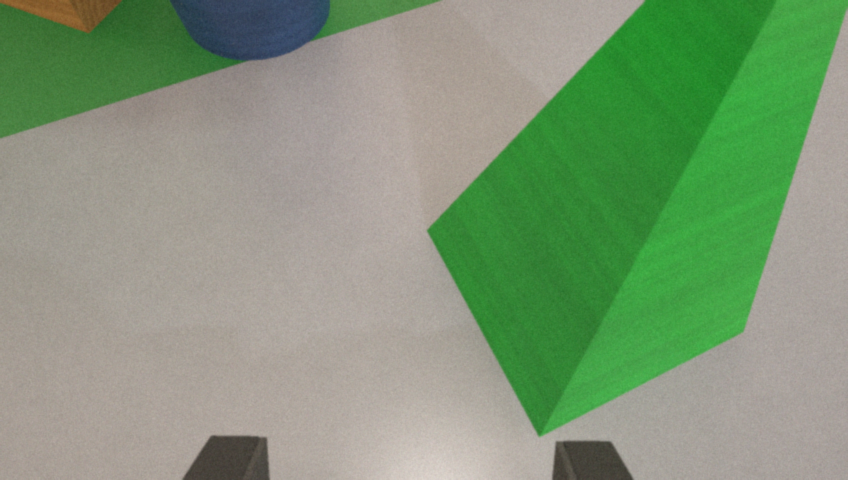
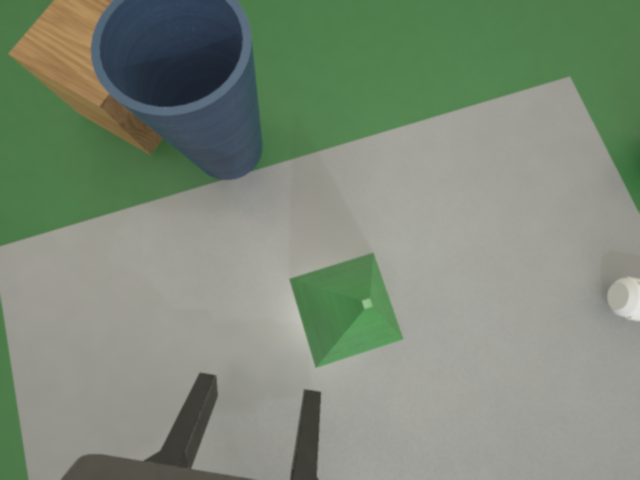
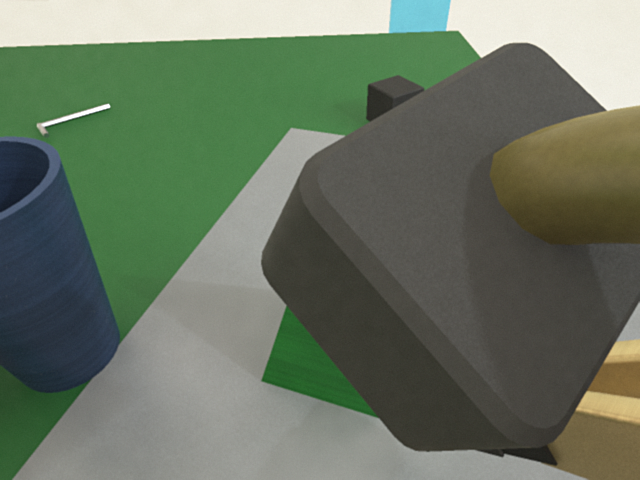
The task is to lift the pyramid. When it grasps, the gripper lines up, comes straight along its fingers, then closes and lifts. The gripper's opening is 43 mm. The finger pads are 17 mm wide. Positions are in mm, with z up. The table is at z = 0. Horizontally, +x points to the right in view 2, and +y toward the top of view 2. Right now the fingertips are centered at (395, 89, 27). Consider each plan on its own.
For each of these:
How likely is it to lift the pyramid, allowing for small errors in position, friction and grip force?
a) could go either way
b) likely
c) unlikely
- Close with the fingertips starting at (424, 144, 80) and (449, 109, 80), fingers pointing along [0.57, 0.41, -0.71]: a
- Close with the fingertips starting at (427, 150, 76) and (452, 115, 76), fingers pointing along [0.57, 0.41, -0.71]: b
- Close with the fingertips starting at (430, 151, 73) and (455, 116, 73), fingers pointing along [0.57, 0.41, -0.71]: b
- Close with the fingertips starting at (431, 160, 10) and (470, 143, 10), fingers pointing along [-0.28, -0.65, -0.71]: c
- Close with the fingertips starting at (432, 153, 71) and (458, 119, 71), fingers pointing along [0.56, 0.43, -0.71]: b
